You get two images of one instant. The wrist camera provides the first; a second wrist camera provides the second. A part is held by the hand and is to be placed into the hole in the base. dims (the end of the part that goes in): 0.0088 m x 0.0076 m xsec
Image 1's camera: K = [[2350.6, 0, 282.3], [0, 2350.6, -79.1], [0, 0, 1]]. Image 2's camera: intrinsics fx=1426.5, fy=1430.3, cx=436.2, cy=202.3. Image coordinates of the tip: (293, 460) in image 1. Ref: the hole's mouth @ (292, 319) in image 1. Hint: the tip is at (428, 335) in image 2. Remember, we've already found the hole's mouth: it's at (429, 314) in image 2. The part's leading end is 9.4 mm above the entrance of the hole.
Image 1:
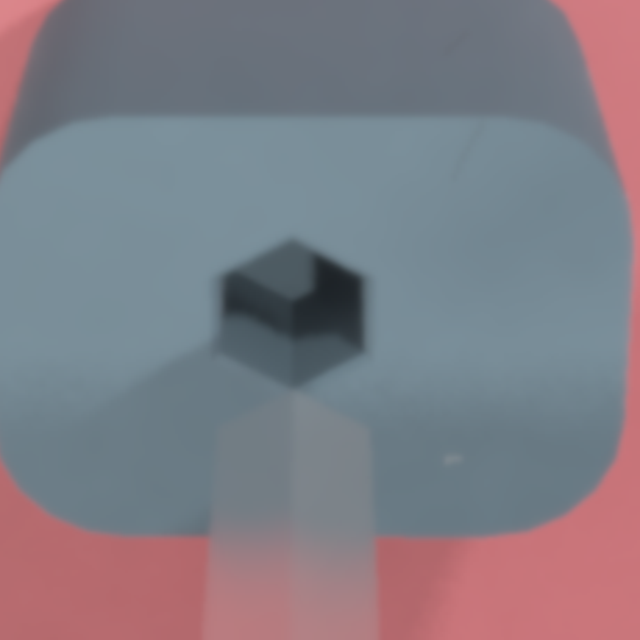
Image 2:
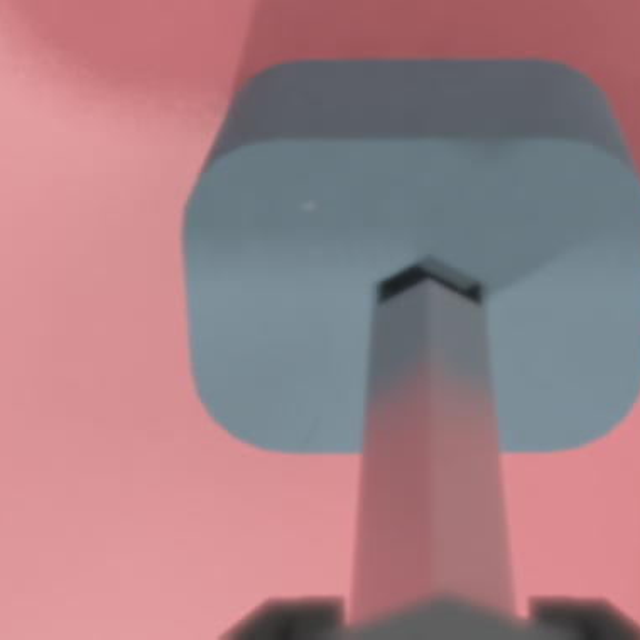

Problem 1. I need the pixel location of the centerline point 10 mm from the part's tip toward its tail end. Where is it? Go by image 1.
(292, 578)
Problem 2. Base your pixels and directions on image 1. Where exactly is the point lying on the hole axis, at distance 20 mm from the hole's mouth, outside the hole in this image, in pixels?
(291, 533)
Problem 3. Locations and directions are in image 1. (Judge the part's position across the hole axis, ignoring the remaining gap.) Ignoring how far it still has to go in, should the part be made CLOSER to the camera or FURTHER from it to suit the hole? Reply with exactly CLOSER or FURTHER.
CLOSER
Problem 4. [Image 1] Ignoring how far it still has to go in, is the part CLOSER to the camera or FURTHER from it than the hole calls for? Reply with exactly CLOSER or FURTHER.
FURTHER
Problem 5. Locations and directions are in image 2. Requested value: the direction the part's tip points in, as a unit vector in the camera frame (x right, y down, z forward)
[-0.01, -0.35, 0.94]
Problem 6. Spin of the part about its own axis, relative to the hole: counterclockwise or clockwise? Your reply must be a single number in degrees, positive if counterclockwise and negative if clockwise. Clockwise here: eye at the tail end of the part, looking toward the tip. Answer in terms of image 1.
0
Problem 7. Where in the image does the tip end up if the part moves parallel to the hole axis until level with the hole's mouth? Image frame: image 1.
(293, 365)
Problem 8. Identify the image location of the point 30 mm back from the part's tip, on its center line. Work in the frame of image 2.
(432, 608)
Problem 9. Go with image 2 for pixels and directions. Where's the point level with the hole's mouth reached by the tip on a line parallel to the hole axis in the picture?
(428, 279)
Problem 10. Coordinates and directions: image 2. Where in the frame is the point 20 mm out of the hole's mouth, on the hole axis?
(429, 452)
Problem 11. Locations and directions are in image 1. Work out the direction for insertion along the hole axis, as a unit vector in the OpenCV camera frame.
[0.00, -0.33, 0.94]
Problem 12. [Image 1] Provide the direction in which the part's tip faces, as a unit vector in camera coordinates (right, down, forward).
[0.01, -0.33, 0.94]
